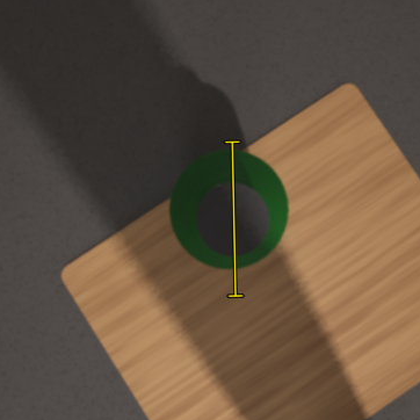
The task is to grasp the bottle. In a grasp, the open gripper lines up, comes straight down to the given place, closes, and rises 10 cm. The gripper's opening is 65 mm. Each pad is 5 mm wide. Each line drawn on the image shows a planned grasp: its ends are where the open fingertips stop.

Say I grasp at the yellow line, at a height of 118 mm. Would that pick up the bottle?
Yes
